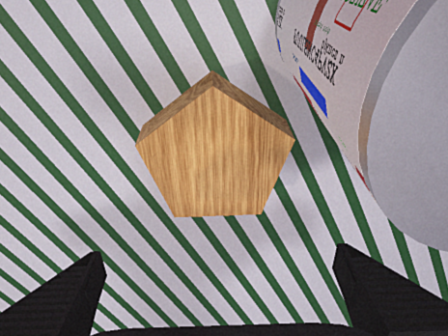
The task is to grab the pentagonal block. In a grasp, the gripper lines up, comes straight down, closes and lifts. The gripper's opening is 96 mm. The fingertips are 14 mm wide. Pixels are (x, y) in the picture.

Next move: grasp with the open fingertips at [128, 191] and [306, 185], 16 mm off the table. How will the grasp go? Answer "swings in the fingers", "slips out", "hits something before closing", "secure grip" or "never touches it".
secure grip
